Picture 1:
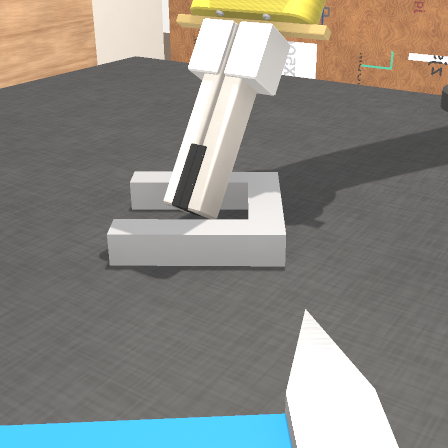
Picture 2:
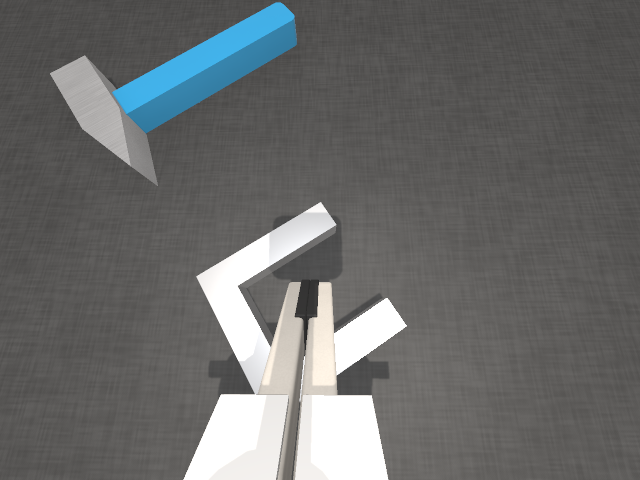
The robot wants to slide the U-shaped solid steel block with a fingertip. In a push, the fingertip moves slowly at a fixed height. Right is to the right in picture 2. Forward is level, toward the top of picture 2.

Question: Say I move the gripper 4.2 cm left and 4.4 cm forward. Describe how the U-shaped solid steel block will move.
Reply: It slides, and turns counterclockwise by about 10° (seen from above).

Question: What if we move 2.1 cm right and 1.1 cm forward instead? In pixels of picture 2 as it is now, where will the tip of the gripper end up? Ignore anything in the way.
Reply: [342, 280]

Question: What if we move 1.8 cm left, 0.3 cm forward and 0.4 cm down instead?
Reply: [285, 292]
